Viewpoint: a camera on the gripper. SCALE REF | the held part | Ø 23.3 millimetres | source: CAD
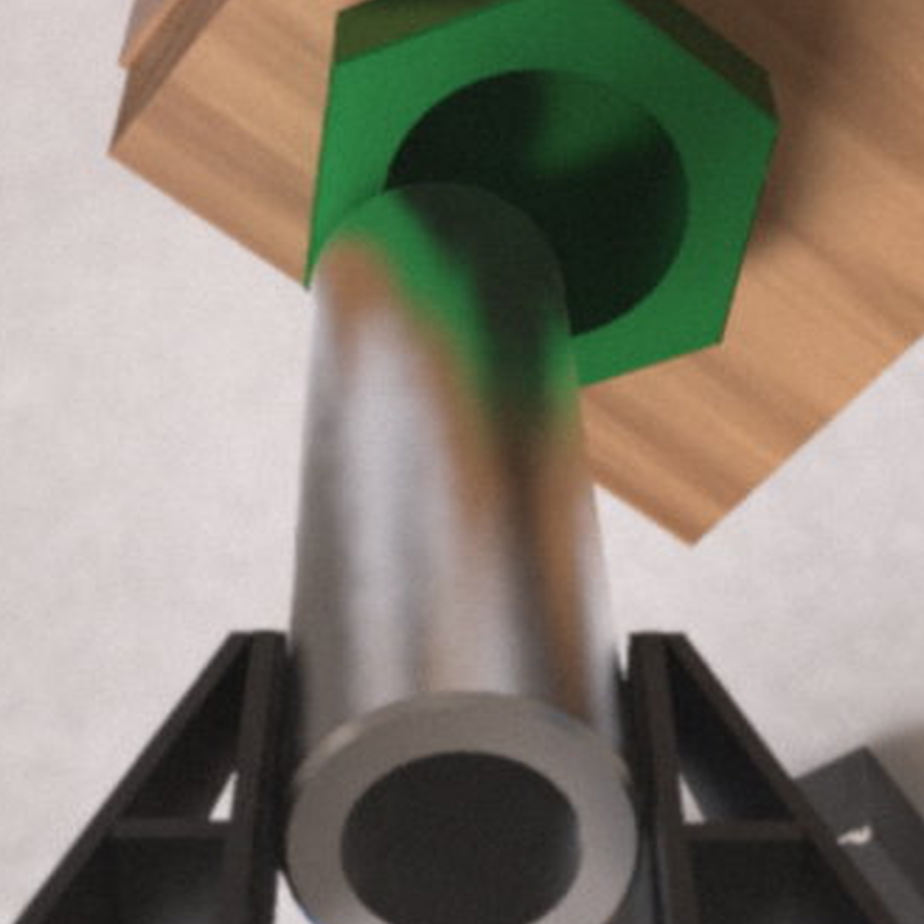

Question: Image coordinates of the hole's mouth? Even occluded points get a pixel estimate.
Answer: (535, 211)
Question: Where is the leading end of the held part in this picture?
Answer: (436, 301)
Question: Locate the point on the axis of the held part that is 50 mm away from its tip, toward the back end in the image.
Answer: (449, 589)
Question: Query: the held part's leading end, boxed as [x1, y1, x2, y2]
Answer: [309, 181, 562, 414]
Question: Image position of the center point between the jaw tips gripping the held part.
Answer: (457, 678)
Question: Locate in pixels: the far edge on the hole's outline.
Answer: (534, 342)
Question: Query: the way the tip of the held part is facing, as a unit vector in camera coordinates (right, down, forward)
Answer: [-0.01, -0.54, 0.84]
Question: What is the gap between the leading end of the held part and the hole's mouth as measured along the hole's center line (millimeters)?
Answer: 2 mm
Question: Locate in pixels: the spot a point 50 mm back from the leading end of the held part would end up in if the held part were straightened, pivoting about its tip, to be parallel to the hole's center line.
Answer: (430, 651)
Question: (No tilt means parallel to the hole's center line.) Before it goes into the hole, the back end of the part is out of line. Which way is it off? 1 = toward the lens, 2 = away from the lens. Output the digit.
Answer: 1
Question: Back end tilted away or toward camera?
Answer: toward
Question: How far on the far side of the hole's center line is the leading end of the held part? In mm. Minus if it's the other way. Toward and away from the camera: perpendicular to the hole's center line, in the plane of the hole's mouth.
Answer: 8
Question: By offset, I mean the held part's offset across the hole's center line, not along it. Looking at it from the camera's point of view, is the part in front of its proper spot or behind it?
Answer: behind
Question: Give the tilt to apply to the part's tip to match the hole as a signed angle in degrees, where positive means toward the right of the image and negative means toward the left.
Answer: +2°
